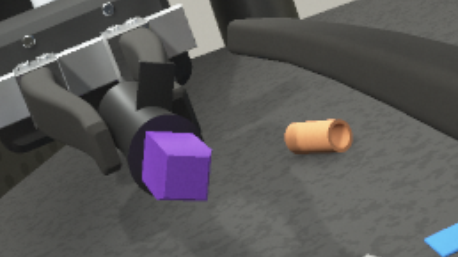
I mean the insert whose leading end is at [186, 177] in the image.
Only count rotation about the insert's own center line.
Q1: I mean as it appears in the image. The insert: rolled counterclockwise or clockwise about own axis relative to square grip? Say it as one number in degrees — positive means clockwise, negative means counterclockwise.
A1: 26

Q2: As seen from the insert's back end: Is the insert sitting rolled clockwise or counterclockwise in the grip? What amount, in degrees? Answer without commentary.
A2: counterclockwise, 26°
